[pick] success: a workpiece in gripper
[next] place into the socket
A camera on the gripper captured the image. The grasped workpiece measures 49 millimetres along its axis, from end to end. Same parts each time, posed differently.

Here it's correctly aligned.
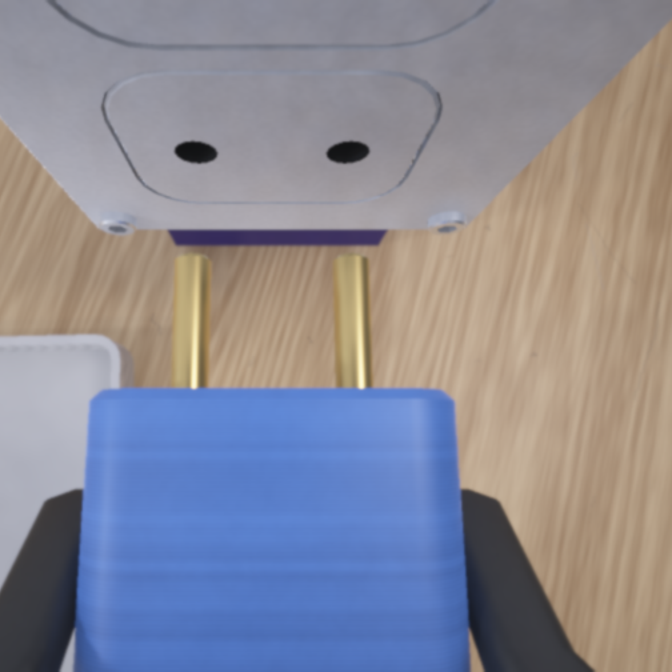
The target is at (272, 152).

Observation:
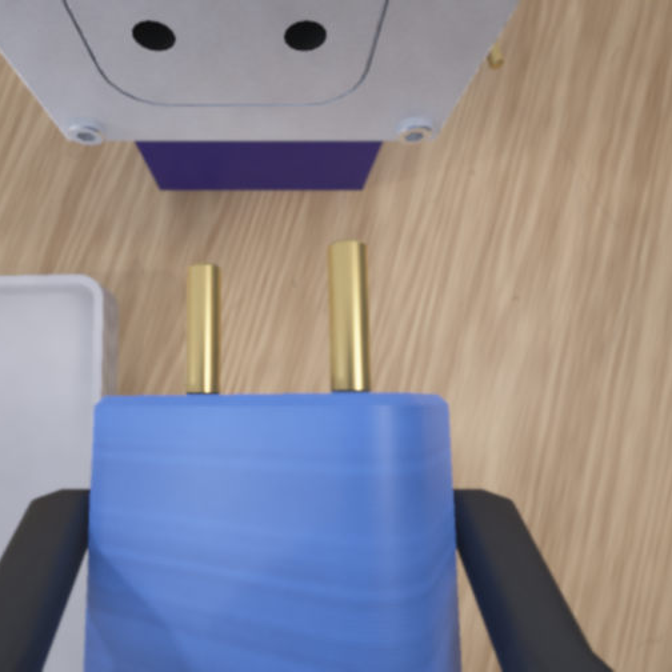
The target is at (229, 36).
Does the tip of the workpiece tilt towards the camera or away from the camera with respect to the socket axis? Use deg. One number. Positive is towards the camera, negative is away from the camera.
0
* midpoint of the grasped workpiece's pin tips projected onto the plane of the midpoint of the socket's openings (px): (270, 37)

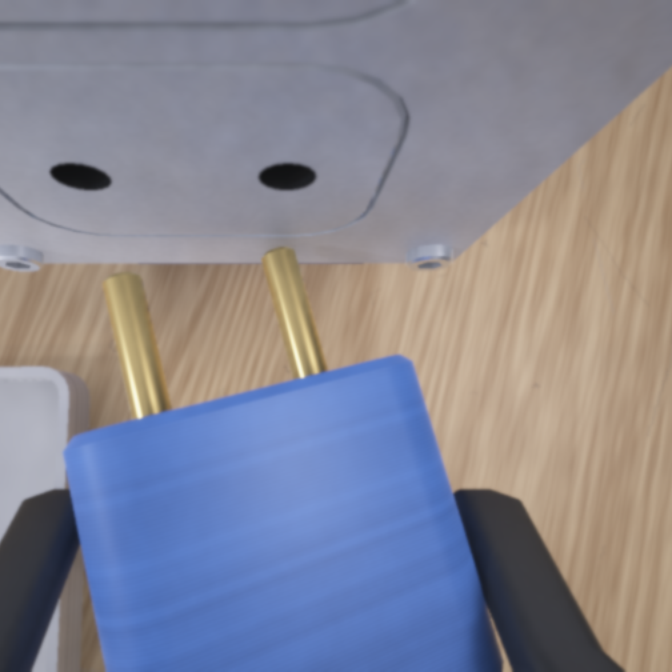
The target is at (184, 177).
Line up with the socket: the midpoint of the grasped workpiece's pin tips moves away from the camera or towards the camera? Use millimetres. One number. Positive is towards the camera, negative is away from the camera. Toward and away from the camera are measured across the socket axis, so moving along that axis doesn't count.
14.1
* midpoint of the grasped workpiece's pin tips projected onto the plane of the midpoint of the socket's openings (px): (203, 234)

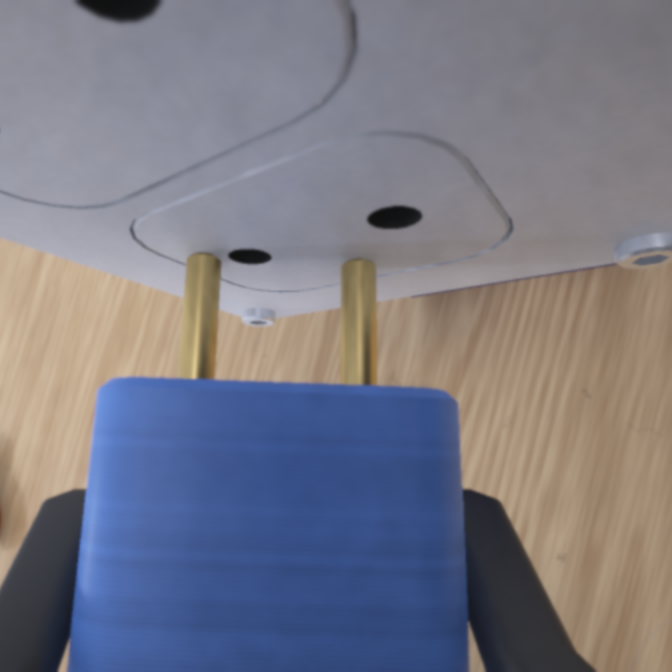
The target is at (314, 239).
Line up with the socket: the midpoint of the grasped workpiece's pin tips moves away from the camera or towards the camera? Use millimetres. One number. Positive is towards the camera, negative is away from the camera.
6.2
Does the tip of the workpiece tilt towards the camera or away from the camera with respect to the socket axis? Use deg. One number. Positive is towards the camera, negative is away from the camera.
0
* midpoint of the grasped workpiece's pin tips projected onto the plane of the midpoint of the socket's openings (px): (281, 259)

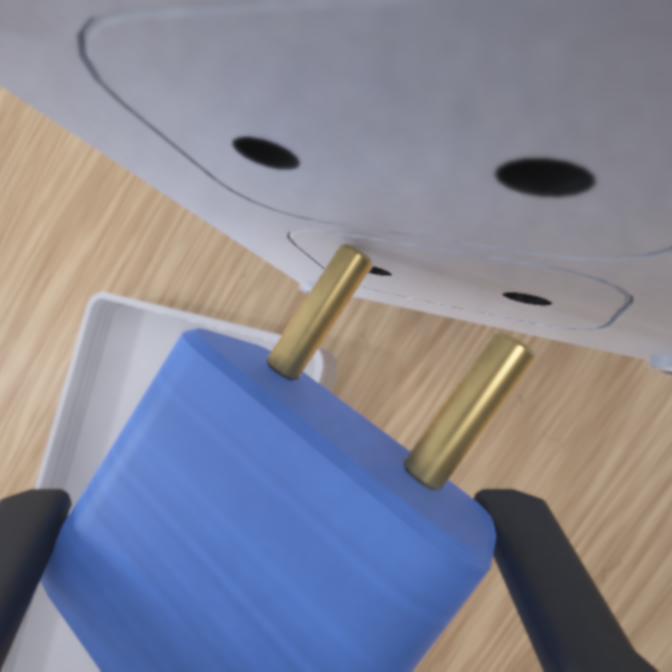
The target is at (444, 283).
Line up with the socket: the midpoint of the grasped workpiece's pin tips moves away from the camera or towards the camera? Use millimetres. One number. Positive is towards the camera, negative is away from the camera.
-11.1
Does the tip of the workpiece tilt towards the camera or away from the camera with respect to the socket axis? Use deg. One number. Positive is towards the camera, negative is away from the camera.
4
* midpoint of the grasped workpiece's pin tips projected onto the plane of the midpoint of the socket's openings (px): (441, 259)

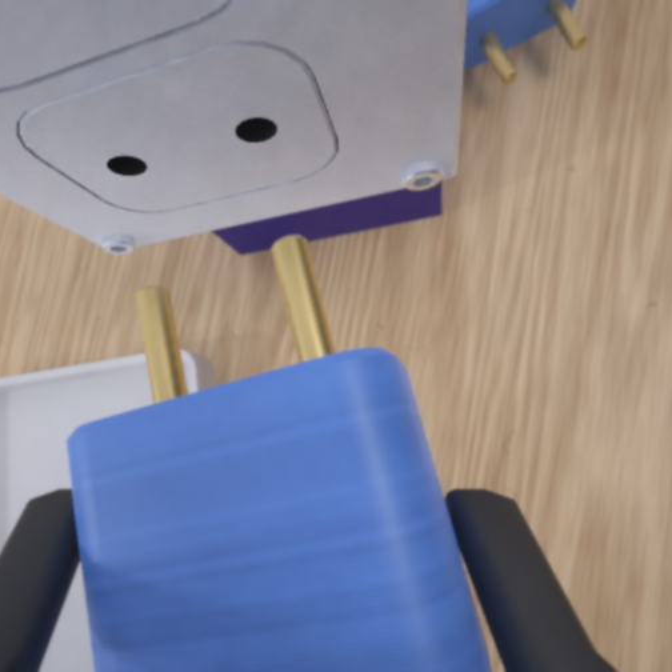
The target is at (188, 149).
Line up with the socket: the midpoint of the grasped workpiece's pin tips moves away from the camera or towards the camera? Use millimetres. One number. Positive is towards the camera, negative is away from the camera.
-1.0
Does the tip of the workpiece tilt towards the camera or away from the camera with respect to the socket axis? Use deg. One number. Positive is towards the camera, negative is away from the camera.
-3
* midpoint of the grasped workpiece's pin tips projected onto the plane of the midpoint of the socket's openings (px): (209, 144)

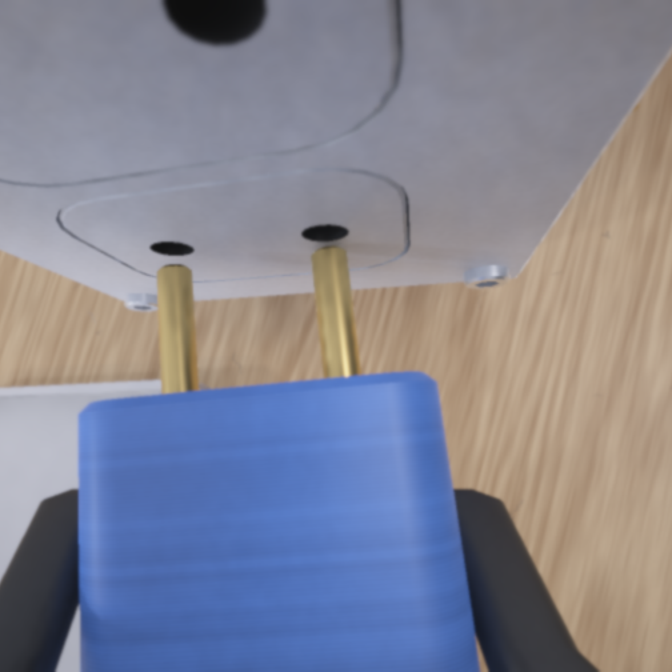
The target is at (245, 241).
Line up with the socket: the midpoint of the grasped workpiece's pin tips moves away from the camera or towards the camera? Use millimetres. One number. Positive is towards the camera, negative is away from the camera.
2.2
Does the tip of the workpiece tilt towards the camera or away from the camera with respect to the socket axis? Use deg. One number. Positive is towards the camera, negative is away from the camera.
-2
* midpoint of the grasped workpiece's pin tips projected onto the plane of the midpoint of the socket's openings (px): (250, 248)

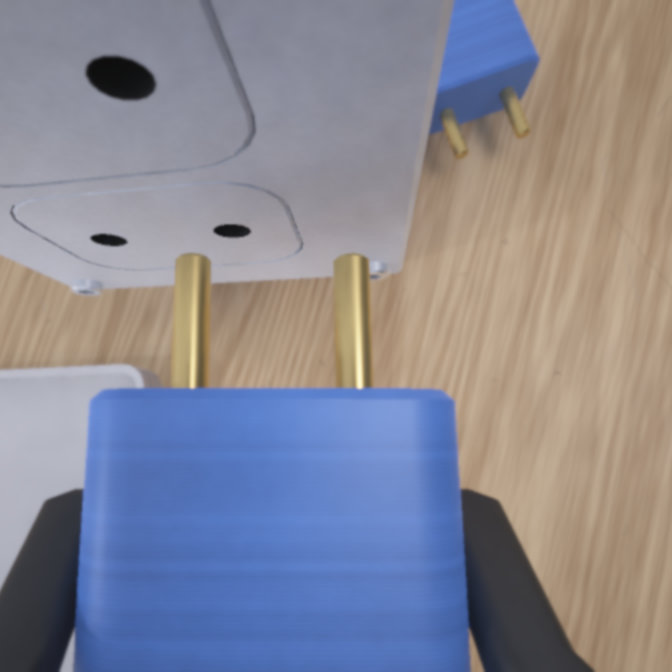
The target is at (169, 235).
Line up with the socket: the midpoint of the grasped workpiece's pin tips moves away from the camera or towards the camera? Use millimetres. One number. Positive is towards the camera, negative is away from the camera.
-13.2
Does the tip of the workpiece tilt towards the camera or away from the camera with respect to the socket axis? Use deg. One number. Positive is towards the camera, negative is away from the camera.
0
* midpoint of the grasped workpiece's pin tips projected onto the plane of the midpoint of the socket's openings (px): (272, 201)
